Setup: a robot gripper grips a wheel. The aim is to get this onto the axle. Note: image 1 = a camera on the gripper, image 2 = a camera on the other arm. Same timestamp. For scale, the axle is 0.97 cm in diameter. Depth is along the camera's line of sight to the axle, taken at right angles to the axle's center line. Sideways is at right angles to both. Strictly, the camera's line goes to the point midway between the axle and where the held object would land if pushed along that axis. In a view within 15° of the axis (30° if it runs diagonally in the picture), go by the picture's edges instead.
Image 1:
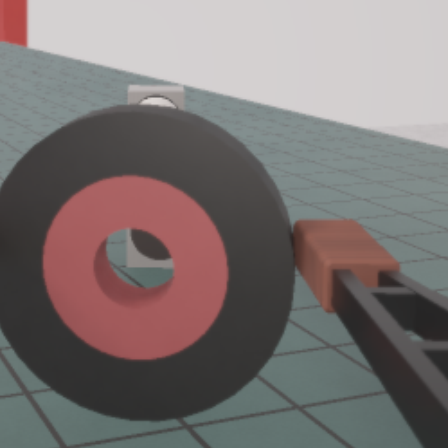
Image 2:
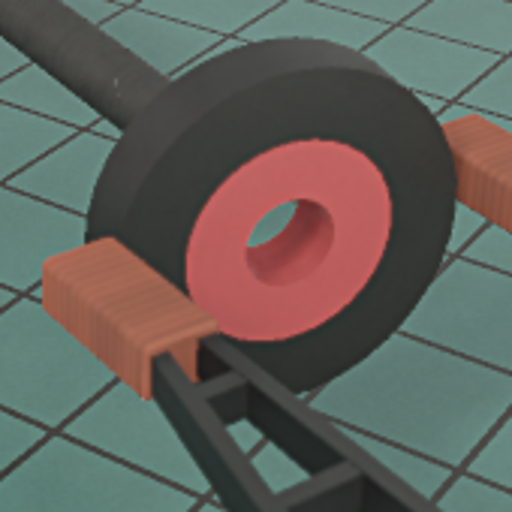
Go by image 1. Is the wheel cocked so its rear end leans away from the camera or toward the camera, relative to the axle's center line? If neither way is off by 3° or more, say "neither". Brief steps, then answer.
Leading end at [143, 250]
10 mm back along its center line: [132, 269]
If it were straight, that would be at [143, 270]
The difference has a component of 0.1 px away from the camera
At about 6.82 px/mm, that's 0.1 / 6.82 = 0.0 mm
Its rear end leans asin(0.0 / 10) = 0° that way
Answer: neither
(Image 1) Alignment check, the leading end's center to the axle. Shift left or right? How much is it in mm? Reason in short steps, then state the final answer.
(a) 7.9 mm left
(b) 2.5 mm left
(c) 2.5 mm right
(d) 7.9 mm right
Leading end at [143, 250], axle at [159, 231]
Gap along the axis ≈ 11.2 mm
Pushed straight on, it lands at [144, 231]
Its miss has a component of 15.3 px left
Scale that way ≈ 6.04 px/mm
Offset = 15.3 / 6.04 = 2.5 mm
Answer: c
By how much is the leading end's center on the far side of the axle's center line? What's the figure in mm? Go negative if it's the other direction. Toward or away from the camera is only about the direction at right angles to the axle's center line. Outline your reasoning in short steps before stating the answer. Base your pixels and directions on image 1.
Image 1: leading end at [143, 250], axle at [159, 231]
Image 2: leading end at [255, 205], axle at [221, 162]
Let g be the gap along the axis, d the offset away from image 1's camera, and s the offset to the right in image 1
s ≈ -2.5 mm
In image 1 it looks 2.8 mm out along the axis: 0.26 g + 0.97 d + 0.03 s = 2.8
In image 2 it looks 6.5 mm out along the axis: 0.69 g + 0.51 d + 0.51 s = 6.5
Solving: g = 11.3 mm, d = -0.1 mm
Answer: -0.1
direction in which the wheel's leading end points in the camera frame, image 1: [0.22, -0.09, 0.97]
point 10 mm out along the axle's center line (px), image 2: [266, 195]
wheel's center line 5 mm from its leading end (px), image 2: [273, 224]
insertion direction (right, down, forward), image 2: [-0.52, -0.39, 0.76]
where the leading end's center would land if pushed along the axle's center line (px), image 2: [205, 166]
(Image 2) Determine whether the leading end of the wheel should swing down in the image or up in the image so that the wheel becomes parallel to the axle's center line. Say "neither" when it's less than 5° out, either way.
down
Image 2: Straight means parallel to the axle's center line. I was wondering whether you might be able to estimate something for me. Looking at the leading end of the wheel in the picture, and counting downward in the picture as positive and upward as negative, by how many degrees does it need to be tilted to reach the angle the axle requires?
+6°
